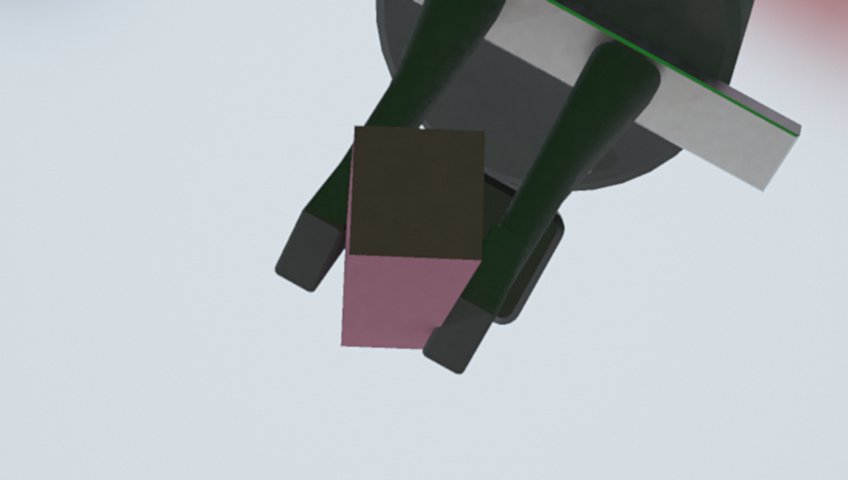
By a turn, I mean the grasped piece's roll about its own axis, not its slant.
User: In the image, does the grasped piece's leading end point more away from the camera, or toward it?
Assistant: toward
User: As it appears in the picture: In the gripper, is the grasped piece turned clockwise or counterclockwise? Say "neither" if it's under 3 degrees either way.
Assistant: counterclockwise
